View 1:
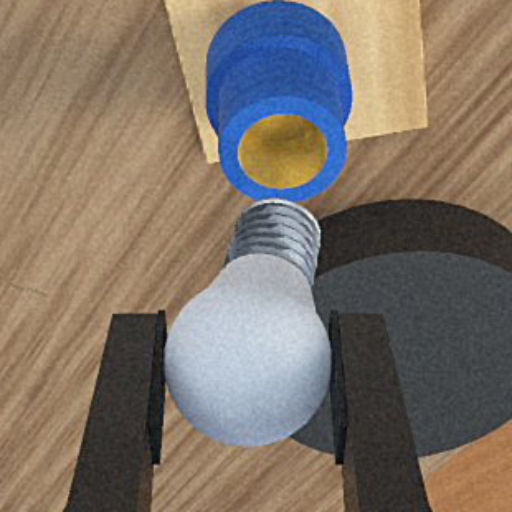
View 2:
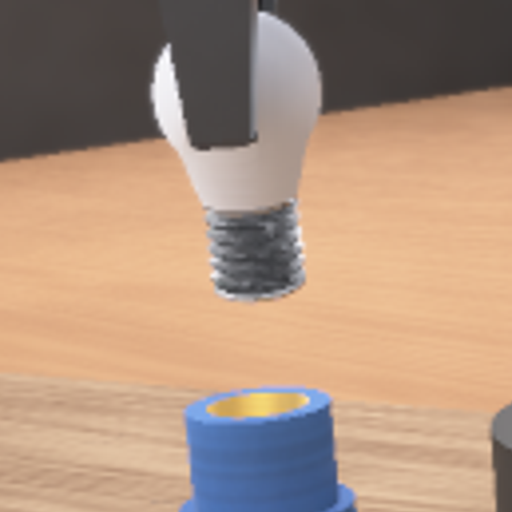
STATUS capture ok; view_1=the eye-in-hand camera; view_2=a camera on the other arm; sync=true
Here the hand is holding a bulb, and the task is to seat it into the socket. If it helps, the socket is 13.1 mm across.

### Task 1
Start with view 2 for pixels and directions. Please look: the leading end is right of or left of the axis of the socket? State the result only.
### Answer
Right
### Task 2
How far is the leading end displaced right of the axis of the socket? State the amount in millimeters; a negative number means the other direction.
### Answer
1.7
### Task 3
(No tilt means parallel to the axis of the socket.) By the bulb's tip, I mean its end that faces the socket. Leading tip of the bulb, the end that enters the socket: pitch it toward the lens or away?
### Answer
Toward the lens
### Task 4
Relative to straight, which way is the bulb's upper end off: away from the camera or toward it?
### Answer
Its upper end is off toward the camera.
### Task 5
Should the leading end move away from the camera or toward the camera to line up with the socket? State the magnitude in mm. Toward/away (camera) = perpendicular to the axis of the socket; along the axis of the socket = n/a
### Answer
Away, 1.3 mm
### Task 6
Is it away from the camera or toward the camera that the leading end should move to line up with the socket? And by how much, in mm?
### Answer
Away, 1.3 mm
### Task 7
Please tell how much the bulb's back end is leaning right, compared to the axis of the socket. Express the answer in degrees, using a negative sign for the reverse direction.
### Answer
-1
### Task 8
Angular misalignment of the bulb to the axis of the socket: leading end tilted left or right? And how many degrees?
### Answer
Right, 1 degree
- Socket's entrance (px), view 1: [282, 152]
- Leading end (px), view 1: [278, 230]
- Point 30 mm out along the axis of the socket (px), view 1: [293, 294]
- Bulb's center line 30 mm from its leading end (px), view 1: [240, 394]
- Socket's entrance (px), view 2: [257, 404]
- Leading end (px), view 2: [260, 286]
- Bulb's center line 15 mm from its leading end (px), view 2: [246, 171]
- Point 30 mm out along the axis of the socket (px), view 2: [235, 169]
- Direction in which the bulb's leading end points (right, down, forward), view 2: [0.09, 0.93, 0.35]
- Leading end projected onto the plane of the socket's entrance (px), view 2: [271, 405]
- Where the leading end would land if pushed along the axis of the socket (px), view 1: [274, 163]
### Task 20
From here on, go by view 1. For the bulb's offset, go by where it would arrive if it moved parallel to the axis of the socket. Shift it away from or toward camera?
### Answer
Toward
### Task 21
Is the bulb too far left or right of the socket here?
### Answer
left
